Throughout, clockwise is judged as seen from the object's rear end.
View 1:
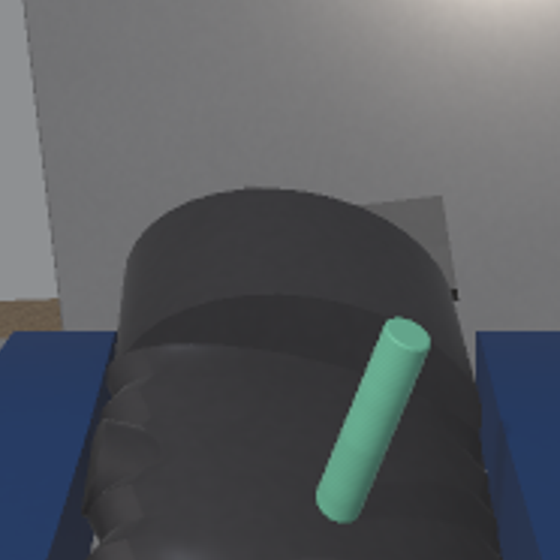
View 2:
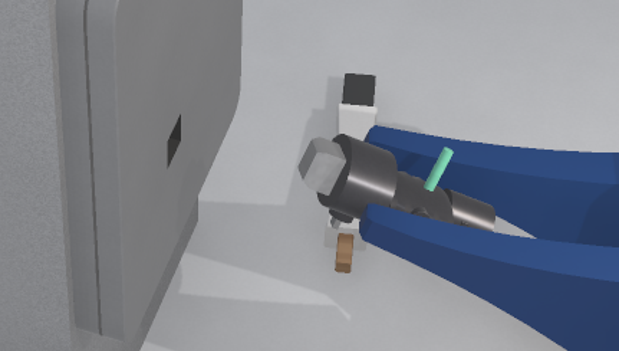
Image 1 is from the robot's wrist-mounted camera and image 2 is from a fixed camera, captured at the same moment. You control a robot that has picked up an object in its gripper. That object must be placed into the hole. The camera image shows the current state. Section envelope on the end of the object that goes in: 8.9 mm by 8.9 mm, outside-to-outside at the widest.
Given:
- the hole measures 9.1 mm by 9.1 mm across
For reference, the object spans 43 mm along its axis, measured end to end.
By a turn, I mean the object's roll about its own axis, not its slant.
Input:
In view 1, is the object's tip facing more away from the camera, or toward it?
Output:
away
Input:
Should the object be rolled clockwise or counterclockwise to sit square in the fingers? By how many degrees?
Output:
18.8° counterclockwise
